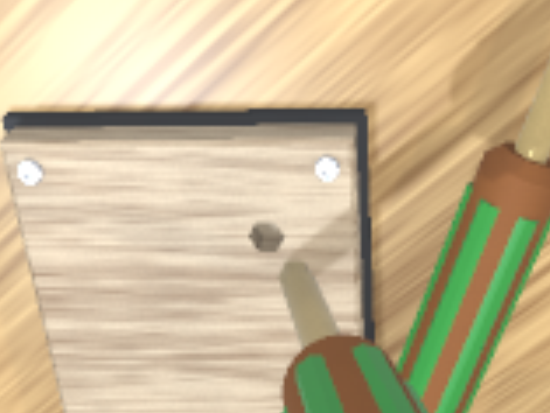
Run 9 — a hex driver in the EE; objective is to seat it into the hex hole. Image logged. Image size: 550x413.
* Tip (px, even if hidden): [295, 275]
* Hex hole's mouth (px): [266, 236]
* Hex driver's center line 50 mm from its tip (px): [324, 348]
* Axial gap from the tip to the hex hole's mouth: 2.1 mm
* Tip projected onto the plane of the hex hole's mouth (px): [296, 271]
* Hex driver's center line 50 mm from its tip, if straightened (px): [268, 392]
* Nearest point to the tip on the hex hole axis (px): [265, 240]
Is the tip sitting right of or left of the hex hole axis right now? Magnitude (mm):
Right, 7.6 mm
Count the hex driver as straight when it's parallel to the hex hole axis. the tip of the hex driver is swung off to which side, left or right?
left
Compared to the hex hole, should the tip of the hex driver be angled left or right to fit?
Right.
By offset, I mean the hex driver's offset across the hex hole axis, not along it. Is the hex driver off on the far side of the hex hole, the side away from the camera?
Yes
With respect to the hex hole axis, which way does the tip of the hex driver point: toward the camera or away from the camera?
Away
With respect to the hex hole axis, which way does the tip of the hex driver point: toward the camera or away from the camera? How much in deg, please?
Away, 12°
